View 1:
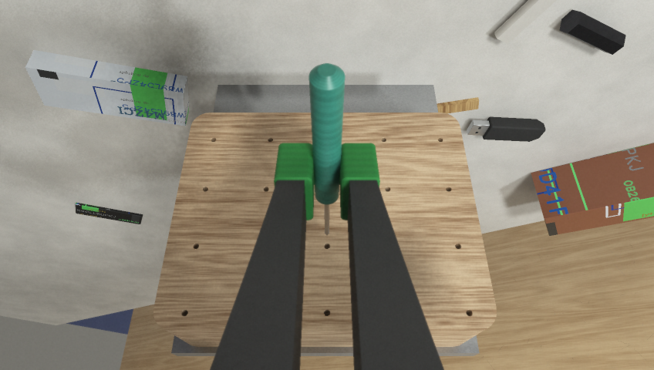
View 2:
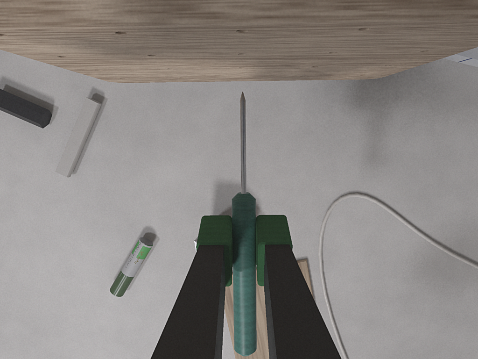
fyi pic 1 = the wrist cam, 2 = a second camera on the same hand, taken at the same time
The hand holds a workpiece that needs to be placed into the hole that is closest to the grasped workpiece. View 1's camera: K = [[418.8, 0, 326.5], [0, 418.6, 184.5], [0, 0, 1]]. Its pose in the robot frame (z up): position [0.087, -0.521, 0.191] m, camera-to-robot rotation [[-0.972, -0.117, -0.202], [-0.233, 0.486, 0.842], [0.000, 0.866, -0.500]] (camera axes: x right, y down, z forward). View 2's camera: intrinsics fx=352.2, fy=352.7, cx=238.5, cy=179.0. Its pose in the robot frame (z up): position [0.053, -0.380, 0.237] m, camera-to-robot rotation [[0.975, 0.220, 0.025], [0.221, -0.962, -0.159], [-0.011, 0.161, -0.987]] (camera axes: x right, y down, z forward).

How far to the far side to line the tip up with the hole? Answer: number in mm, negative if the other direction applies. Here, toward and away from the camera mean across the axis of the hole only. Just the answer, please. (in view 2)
-0.2
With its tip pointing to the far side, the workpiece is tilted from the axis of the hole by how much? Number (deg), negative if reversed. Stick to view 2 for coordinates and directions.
0
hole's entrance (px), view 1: (327, 246)
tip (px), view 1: (327, 235)
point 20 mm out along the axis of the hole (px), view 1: (327, 226)
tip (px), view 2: (242, 91)
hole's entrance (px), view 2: (242, 54)
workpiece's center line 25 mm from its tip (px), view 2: (243, 171)
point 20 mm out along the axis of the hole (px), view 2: (242, 120)
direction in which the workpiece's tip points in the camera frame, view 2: [-0.01, -0.99, -0.16]
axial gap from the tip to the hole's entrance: 11.0 mm
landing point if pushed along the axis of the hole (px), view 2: (242, 54)
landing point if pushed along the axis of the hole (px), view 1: (327, 245)
